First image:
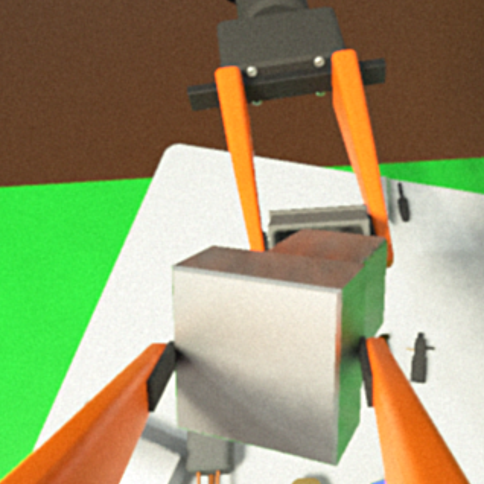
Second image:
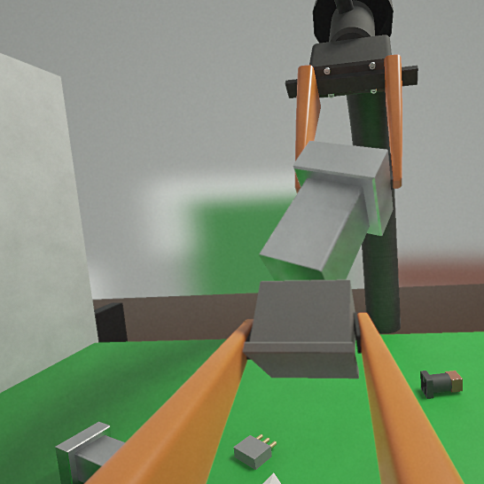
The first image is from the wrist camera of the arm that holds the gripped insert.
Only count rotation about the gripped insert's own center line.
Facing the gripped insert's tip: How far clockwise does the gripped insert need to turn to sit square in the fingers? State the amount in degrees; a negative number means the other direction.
3
